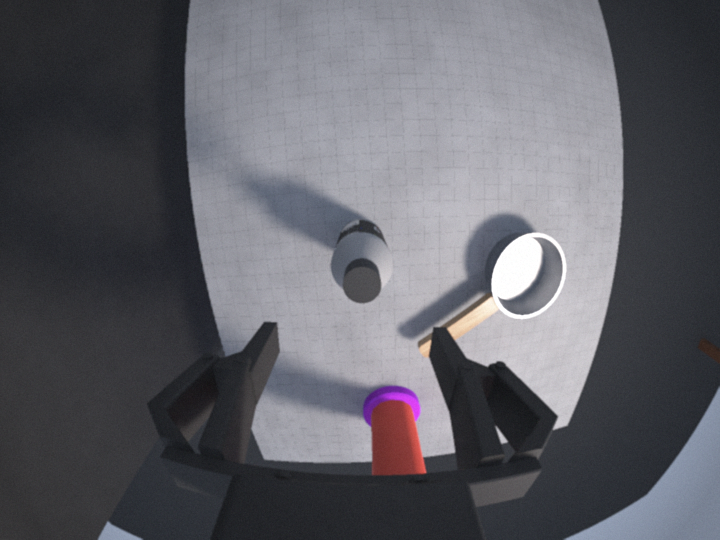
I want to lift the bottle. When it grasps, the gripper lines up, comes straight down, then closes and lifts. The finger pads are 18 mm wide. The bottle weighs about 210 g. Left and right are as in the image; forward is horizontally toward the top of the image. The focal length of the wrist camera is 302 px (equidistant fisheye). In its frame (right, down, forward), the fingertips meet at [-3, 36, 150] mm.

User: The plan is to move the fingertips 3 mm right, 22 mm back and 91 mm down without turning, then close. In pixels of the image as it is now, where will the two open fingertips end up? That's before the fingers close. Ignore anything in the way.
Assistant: [312, 305] and [408, 308]

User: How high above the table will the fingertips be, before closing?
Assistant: 138 mm

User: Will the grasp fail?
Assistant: Yes.
